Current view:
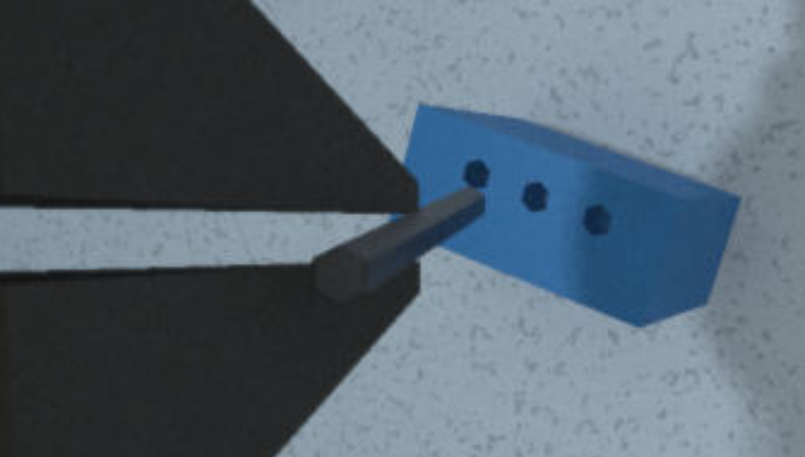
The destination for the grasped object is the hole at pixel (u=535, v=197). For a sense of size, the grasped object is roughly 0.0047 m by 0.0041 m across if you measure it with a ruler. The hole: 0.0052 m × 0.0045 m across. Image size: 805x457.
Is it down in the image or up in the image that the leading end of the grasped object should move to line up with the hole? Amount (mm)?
Up, 1 mm

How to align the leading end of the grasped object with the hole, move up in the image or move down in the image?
Up

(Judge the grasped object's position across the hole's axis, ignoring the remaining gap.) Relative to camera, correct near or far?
Far

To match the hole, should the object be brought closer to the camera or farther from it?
Farther

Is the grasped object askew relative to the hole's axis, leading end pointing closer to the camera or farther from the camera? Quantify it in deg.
Farther, 21°

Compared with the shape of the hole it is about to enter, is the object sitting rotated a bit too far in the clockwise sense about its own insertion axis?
No
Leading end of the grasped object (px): (469, 203)
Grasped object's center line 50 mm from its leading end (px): (351, 269)
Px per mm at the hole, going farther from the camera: 5.7

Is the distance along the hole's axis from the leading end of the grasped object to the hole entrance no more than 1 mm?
No
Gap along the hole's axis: 30 mm
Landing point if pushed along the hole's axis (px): (571, 201)
